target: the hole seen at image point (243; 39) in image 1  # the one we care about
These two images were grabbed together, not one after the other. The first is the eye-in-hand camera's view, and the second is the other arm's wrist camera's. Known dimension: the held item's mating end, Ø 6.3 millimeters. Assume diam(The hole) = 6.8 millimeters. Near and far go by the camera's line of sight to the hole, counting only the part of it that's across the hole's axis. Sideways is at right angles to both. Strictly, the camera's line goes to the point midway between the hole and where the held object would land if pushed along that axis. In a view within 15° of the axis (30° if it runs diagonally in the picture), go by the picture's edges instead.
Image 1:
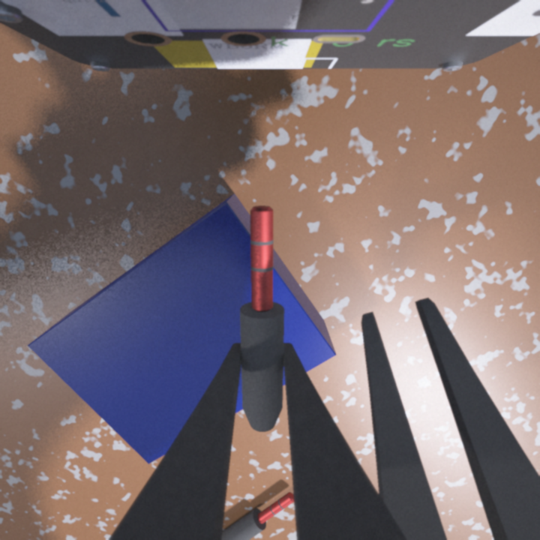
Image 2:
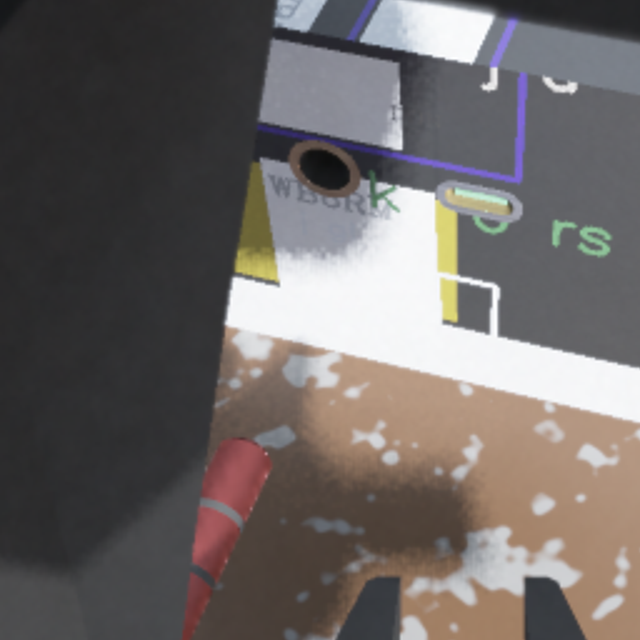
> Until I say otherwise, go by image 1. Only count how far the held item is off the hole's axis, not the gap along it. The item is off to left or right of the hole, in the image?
Right
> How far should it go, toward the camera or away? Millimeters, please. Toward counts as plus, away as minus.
+9.4 mm
